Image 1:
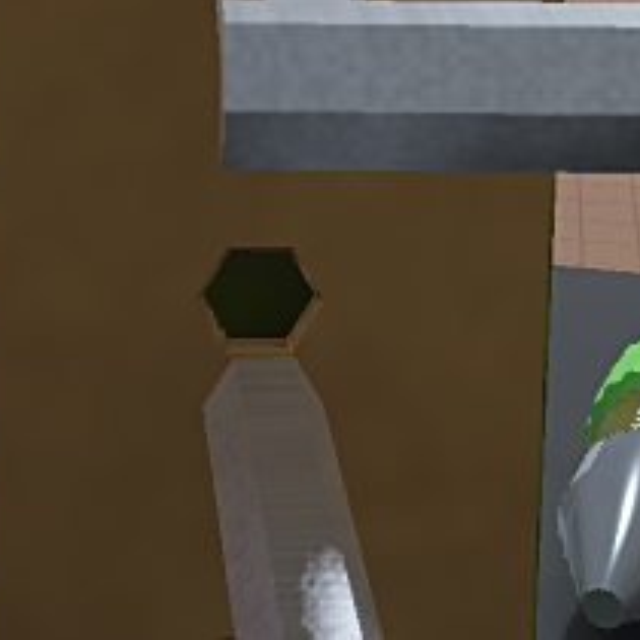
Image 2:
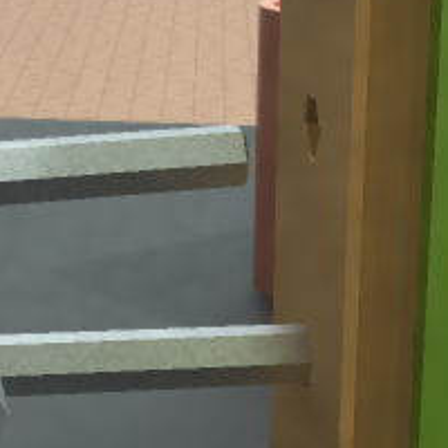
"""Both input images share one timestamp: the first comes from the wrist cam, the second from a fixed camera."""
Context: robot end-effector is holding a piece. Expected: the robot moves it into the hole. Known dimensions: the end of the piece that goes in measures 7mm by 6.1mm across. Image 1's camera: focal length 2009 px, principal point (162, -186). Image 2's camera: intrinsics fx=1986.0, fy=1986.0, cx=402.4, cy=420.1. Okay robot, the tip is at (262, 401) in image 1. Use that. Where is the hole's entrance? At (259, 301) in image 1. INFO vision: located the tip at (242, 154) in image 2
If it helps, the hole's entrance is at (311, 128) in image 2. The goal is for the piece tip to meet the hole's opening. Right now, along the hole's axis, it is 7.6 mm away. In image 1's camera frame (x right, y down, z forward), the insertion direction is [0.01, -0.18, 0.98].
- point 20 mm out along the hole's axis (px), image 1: (274, 460)
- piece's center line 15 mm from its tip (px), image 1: (292, 550)
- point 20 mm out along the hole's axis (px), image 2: (131, 130)
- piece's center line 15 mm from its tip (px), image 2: (108, 165)
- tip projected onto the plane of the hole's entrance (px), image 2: (310, 153)
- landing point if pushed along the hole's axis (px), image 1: (257, 344)

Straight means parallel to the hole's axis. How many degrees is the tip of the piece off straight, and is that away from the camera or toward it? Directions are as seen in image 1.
3°, toward the camera

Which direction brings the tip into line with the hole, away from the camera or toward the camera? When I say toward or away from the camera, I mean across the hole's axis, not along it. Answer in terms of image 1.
toward

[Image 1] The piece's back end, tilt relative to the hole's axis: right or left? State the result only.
right

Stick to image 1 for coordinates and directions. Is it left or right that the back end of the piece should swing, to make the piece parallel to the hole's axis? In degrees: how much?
3 degrees left
